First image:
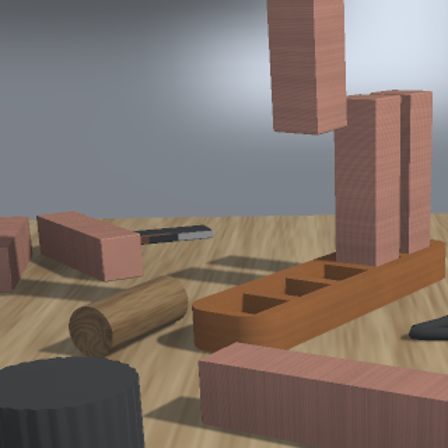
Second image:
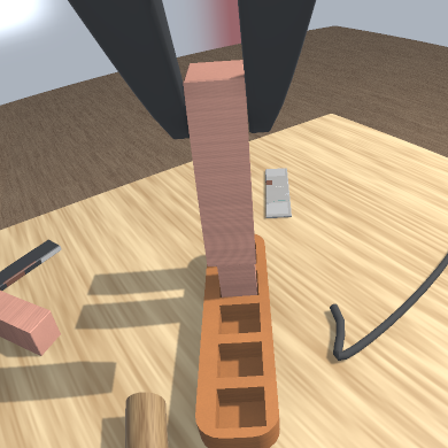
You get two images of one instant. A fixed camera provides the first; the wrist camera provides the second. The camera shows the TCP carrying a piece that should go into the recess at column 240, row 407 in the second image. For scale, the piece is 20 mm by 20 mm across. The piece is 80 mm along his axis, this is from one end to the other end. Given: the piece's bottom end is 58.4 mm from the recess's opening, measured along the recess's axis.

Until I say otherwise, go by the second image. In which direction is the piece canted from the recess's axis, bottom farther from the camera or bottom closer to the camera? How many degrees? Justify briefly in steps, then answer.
Bottom at (231, 250)
50 mm back along its center line: (221, 146)
If it were straight, that would be at (219, 143)
The difference has a component of 3.4 px closer to the camera
At about 1.08 px/mm, that's 3.4 / 1.08 = 3.1 mm
Its tail end leans asin(3.1 / 50) = 4° that way, so its bottom points farther from the camera
Answer: Farther, 4°
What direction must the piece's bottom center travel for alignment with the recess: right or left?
Left
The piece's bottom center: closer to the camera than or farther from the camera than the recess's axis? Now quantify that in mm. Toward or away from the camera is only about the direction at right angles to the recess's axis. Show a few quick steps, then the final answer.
The second image: bottom at (231, 250), recess at (240, 407)
The first image: bottom at (310, 129), recess at (248, 303)
Let g be the gap along the axis, d the offset away from the second image's camera, and s the offset to the right in the second image
s ≈ 5.7 mm
In the second image it looks 65.8 mm out along the axis: 0.55 g + 0.83 d - 0.02 s = 65.8
In the first image it looks 64.5 mm out along the axis: 0.97 g + 0.22 d - 0.14 s = 64.5
Solving: g = 58.0 mm, d = 41.0 mm
Answer: Farther, 41.0 mm
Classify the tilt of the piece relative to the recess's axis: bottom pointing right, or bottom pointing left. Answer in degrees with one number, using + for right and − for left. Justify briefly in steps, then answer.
Bottom at (231, 250)
50 mm back along its center line: (221, 146)
If it were straight, that would be at (219, 143)
The difference has a component of 1.8 px right
At about 2.69 px/mm, that's 1.8 / 2.69 = 0.7 mm
Its tail end leans asin(0.7 / 50) = 1° that way, so its bottom points left
Answer: -1
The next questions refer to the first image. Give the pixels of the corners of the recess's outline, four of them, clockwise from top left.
(206, 306), (242, 293), (290, 300), (254, 314)
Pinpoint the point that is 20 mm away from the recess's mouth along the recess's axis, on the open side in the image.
(246, 249)
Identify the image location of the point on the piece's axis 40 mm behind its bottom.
(306, 16)
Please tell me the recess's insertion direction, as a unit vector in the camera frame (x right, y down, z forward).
[0.01, 0.93, 0.36]
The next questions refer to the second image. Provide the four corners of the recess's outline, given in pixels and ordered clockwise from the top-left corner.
(216, 388), (264, 386), (266, 426), (215, 428)
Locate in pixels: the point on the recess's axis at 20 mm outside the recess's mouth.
(236, 381)
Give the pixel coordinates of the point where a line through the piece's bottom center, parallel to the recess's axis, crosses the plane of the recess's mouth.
(243, 340)
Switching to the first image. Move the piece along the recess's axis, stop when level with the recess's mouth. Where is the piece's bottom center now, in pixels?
(313, 280)
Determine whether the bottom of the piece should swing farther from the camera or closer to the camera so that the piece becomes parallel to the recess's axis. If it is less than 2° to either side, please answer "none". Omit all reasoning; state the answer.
Closer
